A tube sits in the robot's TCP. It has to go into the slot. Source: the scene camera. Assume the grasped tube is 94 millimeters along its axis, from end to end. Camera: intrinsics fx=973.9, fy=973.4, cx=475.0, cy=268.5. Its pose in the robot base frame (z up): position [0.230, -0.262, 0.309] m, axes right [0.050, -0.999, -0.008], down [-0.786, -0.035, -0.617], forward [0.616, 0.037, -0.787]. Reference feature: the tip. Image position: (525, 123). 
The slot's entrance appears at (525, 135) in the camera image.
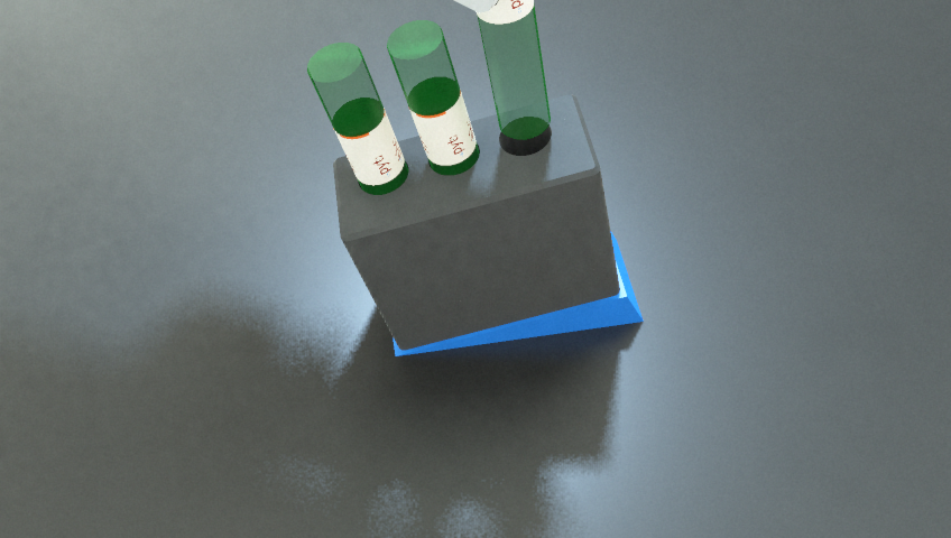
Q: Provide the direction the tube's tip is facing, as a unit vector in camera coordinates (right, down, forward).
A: [0.17, 0.63, 0.76]

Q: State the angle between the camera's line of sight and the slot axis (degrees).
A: 44°

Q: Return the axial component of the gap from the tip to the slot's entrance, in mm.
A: 6 mm

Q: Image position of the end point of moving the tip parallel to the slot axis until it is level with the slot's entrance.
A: (528, 136)

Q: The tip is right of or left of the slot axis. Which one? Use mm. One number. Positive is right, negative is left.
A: 1

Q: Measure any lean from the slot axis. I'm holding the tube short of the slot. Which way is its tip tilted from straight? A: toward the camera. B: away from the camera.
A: A

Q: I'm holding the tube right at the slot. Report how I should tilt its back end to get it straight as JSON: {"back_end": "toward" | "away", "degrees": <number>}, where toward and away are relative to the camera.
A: {"back_end": "toward", "degrees": 3}

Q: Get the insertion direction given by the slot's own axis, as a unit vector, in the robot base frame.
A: [0.04, -0.20, -0.98]

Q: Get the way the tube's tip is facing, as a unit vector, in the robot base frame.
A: [-0.02, -0.16, -0.99]

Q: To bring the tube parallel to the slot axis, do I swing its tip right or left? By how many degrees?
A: Right, 3°

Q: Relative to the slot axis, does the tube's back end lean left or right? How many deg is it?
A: Right, 3°
